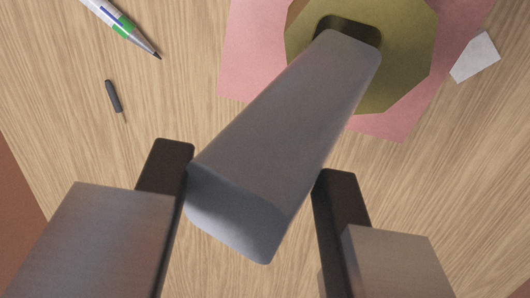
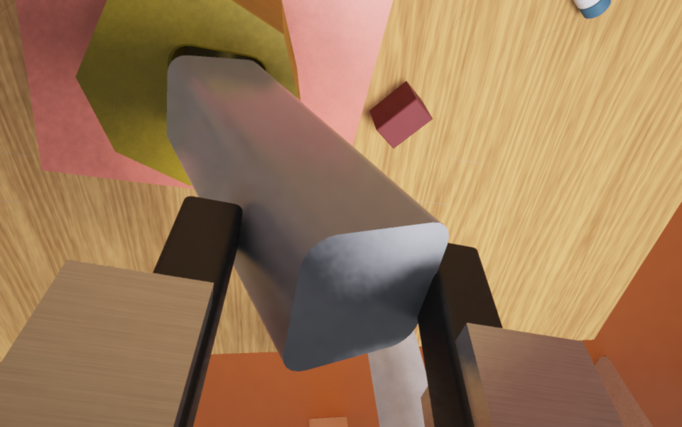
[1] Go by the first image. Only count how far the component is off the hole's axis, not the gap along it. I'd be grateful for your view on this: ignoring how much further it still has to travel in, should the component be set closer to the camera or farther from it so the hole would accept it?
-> closer

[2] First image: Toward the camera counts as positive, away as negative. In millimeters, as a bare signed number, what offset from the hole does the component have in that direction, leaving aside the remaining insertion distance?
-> -2.3

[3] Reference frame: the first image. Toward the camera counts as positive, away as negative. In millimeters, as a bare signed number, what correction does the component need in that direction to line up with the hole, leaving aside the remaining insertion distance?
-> 2.3

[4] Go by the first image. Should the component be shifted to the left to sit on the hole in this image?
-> No

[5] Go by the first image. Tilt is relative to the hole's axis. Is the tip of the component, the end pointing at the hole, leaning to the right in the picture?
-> Yes

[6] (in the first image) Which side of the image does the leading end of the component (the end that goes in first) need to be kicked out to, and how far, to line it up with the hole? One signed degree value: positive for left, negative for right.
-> 21°

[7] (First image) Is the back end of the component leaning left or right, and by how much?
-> Left, 21°
